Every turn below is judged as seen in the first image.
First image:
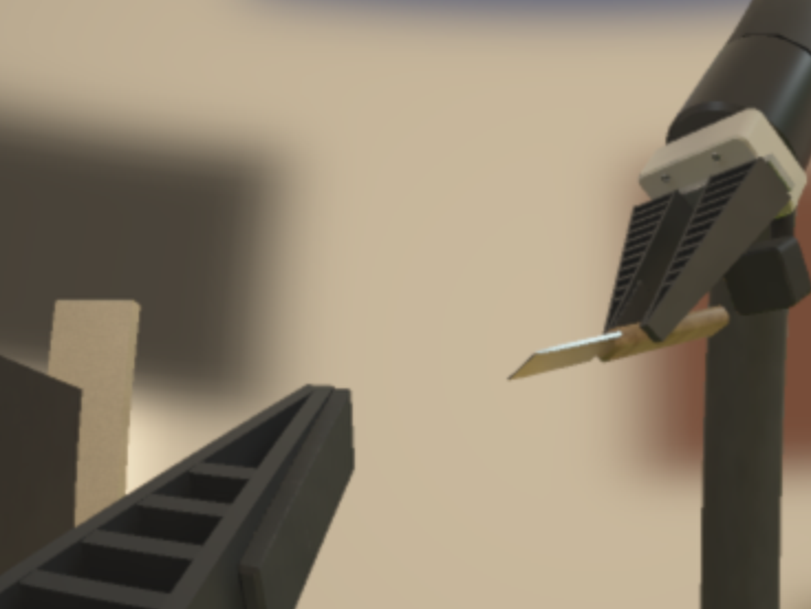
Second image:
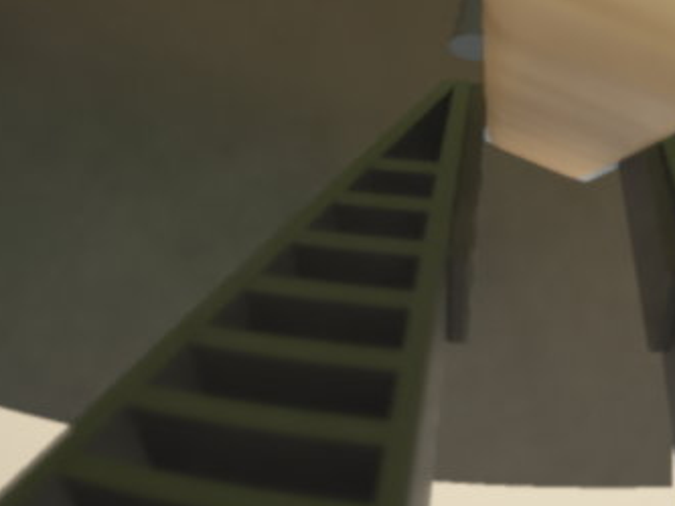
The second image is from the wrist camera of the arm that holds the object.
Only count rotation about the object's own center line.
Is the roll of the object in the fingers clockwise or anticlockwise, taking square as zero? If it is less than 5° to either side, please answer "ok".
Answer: Anticlockwise
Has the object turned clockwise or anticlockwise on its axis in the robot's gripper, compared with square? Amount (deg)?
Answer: 19° anticlockwise
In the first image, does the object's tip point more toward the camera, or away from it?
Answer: Toward
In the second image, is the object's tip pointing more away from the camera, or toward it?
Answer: Away
